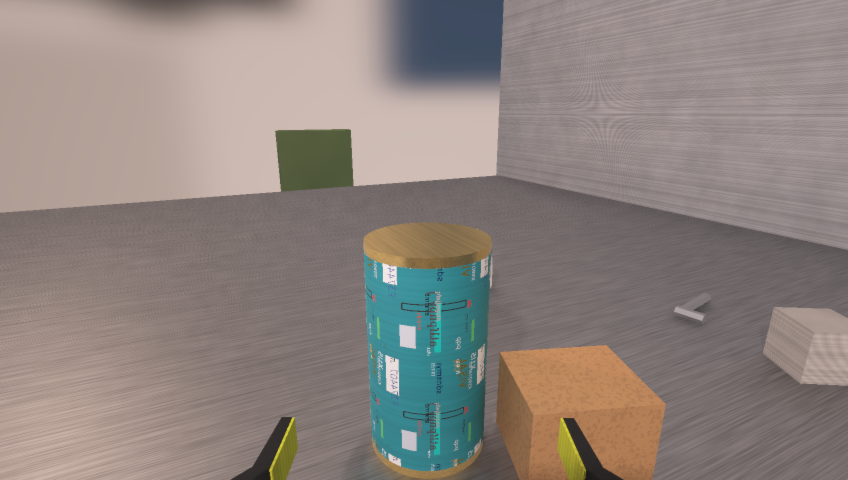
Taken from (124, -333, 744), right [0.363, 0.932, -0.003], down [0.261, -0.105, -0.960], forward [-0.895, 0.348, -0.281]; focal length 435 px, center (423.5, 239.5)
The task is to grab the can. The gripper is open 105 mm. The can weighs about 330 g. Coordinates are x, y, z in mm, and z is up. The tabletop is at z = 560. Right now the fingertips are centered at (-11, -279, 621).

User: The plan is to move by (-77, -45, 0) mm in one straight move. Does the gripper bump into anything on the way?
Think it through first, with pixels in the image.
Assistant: Path of the gripper's tip: (427, 433) to (293, 358)
Height above the table: 61 mm to 61 mm
After 63 mm, a finger hits the can at (434, 364).
Answer: Yes.

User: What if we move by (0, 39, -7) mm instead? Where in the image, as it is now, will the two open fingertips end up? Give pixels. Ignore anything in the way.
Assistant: (390, 422) and (631, 422)

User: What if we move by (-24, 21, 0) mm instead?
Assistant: (337, 388) and (562, 388)

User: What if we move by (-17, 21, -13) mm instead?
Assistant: (342, 419) and (570, 419)
